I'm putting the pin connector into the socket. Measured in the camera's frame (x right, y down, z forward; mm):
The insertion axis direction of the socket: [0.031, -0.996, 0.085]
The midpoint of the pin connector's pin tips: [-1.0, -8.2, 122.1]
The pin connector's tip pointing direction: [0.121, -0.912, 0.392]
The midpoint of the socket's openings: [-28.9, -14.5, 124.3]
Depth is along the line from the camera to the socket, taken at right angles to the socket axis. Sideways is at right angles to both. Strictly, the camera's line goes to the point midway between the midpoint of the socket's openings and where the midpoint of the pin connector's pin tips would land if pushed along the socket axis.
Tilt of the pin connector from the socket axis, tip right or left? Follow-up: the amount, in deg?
right, 8°
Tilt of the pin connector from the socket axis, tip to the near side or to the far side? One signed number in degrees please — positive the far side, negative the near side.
18
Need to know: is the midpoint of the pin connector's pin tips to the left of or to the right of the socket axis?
right
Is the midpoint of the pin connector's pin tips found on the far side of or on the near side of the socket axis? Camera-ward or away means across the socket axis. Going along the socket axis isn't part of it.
near side
